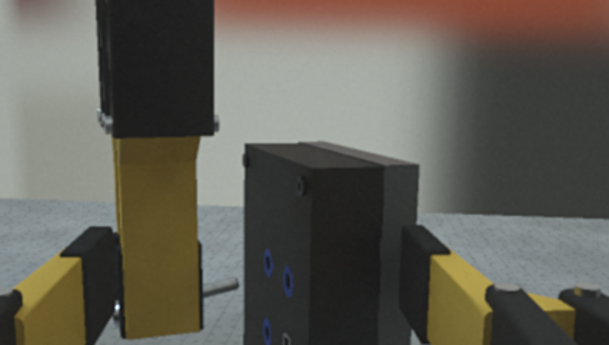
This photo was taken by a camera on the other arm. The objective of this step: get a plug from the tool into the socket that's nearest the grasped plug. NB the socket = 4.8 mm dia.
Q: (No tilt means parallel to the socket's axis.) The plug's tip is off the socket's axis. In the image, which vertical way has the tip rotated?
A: Up
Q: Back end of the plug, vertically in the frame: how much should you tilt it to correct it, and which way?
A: 10.9°, up
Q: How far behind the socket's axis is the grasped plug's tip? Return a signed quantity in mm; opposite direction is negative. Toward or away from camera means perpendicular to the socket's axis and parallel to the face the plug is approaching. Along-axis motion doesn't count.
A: -4.9
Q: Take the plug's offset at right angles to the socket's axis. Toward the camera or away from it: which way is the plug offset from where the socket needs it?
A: Toward
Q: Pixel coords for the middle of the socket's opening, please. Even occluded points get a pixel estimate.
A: (268, 263)
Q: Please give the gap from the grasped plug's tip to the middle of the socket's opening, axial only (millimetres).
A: 11.6 mm
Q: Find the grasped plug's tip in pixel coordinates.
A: (237, 282)
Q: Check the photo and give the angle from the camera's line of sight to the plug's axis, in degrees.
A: 80.1°
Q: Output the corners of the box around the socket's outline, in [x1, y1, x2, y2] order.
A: [266, 255, 270, 270]
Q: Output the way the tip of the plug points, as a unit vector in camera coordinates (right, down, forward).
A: [0.93, -0.23, 0.29]
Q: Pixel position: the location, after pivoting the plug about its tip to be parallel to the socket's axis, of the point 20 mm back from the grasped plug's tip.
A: (173, 287)
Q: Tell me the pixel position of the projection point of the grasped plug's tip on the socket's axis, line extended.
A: (233, 265)
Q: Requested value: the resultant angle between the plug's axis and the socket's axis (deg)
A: 11.1°
